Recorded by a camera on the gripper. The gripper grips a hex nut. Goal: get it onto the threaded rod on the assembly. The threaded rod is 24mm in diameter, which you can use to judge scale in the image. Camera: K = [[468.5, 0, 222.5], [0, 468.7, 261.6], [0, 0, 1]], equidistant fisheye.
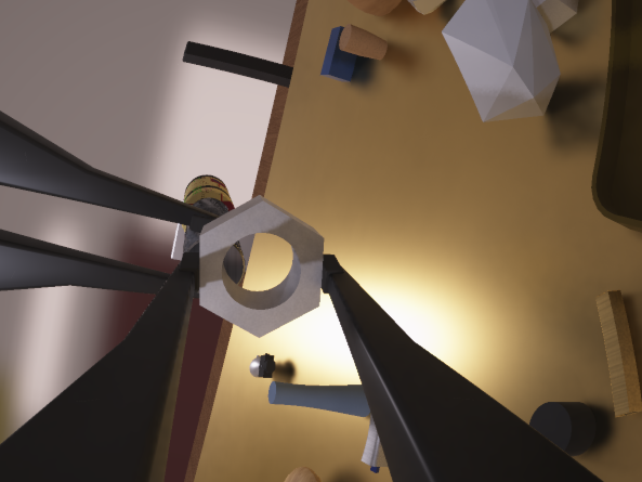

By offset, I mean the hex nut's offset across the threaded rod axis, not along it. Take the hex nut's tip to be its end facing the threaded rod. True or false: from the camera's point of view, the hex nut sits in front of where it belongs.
True

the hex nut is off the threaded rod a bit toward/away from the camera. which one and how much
toward, 1 mm

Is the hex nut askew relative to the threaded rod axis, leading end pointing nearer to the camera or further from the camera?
further

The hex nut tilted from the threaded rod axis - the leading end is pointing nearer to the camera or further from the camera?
further

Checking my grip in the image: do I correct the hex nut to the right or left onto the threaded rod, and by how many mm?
Left, 16 mm

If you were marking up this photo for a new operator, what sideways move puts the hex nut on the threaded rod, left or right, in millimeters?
Left, 16 mm

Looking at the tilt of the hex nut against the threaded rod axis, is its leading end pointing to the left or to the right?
right

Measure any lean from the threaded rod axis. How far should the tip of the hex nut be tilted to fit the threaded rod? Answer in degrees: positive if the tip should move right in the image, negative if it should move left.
-3°

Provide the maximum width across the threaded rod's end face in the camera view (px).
60

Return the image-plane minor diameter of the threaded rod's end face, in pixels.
56

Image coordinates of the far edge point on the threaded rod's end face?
(220, 294)

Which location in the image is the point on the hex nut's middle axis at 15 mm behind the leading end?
(260, 267)

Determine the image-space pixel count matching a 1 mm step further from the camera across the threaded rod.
2.6

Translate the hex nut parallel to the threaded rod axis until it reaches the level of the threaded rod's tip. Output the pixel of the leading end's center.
(256, 253)

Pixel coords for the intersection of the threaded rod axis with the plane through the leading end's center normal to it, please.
(214, 271)

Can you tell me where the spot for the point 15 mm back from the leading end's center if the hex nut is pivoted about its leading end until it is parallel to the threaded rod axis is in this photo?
(263, 270)
